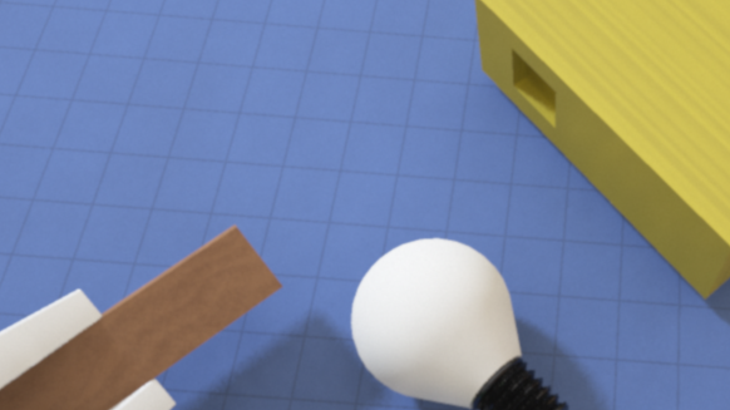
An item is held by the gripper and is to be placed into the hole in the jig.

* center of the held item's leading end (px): [258, 254]
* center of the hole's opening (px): [533, 88]
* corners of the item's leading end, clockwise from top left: [235, 224], [236, 226], [283, 286], [277, 279]
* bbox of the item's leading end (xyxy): [235, 224, 283, 286]
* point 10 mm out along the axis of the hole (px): [493, 116]
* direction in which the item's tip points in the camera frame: [0.75, -0.58, 0.33]
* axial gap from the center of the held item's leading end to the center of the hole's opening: 59.0 mm
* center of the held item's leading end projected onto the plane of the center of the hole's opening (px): [518, 74]
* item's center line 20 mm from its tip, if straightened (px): [154, 326]
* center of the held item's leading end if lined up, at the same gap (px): [272, 272]

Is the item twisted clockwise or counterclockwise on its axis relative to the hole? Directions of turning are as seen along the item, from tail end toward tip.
clockwise

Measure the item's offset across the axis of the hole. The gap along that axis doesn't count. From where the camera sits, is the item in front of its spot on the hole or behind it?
behind

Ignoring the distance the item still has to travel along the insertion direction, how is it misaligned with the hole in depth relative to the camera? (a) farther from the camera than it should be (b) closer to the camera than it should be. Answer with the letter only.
a
